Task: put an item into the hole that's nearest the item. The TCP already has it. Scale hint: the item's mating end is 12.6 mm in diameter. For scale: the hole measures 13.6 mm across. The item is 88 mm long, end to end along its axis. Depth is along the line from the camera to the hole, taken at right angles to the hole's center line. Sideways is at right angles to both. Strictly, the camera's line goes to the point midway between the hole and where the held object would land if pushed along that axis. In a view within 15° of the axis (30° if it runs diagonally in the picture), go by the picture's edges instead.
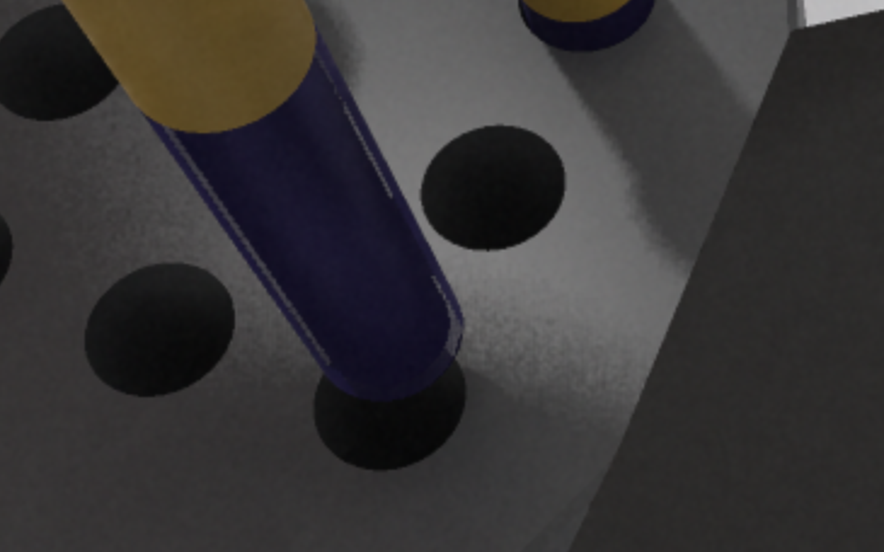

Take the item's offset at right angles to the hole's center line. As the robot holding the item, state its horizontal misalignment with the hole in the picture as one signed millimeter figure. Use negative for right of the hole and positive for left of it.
-3.0 mm
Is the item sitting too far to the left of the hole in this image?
No
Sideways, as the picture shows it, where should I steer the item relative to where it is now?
Further left
